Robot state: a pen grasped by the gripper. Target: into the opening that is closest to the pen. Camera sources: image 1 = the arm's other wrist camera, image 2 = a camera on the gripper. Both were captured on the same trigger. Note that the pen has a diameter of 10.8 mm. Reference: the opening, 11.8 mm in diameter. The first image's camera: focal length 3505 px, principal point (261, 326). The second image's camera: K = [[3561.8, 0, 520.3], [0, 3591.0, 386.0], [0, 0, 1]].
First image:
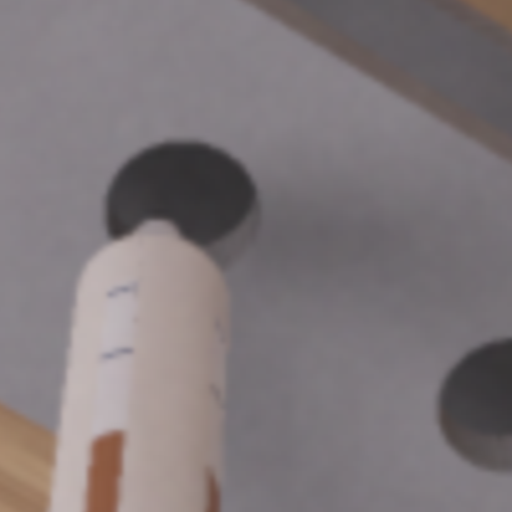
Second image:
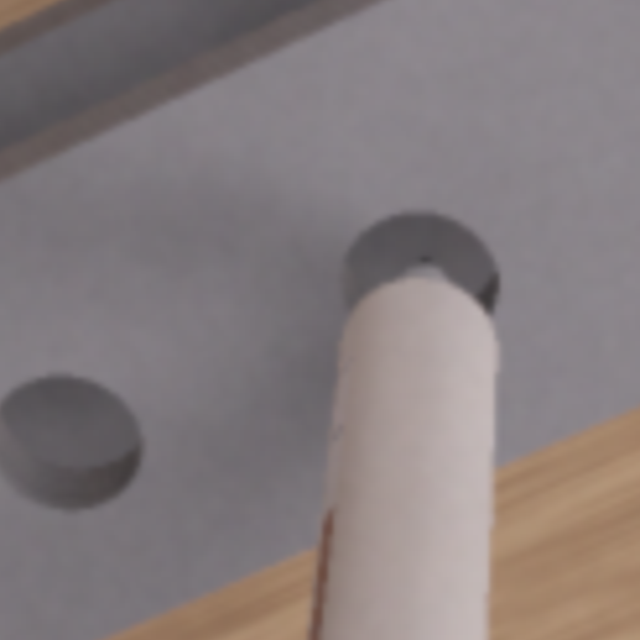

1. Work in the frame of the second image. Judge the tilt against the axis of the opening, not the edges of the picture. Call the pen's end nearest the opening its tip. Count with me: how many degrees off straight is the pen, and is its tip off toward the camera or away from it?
2 degrees, away from the camera.
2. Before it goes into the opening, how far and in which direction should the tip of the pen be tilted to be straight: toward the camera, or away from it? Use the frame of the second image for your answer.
2° toward the camera
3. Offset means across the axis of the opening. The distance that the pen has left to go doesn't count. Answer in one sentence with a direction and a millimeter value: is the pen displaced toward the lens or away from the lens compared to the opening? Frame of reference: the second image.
It is displaced 1.8 mm toward the lens.
